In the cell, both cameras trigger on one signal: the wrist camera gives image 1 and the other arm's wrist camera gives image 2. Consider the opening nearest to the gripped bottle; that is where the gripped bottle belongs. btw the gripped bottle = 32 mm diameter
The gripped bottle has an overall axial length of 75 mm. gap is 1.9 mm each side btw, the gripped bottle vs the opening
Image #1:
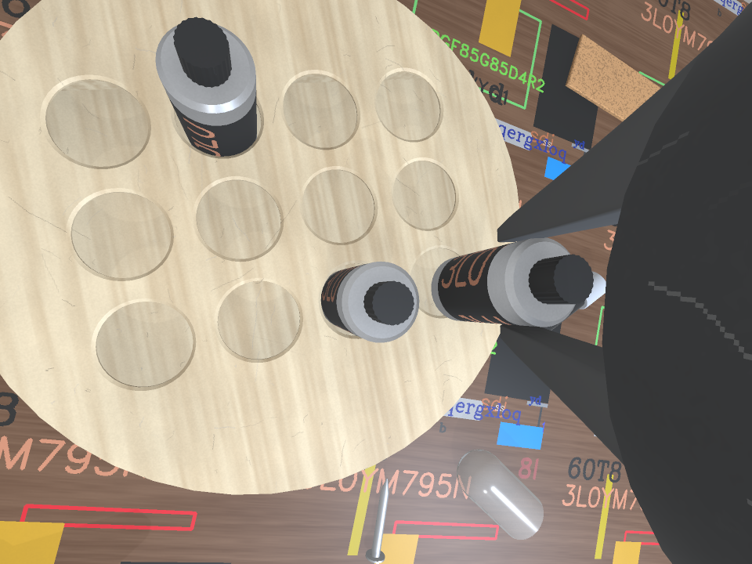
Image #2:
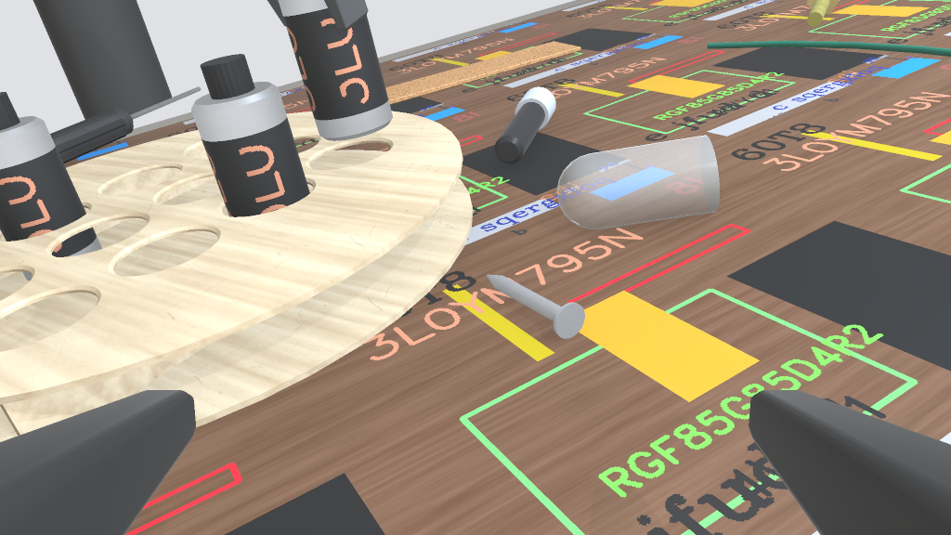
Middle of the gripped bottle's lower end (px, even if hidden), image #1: (458,289)
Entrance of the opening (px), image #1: (442,281)
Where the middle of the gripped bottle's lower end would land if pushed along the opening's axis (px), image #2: (362,150)
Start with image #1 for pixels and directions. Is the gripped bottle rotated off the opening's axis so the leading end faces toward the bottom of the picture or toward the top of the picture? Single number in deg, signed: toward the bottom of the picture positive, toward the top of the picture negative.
2
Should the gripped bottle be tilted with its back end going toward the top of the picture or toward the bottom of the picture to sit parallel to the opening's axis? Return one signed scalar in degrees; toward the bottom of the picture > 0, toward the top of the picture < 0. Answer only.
2
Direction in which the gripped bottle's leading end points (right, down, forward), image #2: [0.21, 0.88, 0.43]
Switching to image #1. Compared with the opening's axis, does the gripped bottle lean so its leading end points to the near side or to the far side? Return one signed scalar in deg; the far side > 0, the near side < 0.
0
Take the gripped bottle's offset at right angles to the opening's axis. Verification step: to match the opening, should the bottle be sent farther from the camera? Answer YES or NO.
NO
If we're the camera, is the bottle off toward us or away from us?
away from us
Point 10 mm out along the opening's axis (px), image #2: (343,130)
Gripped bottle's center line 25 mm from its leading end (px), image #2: (341,71)
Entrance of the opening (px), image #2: (349,153)
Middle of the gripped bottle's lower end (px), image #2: (357,129)
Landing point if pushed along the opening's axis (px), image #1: (449,289)
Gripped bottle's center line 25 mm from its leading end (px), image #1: (485,286)
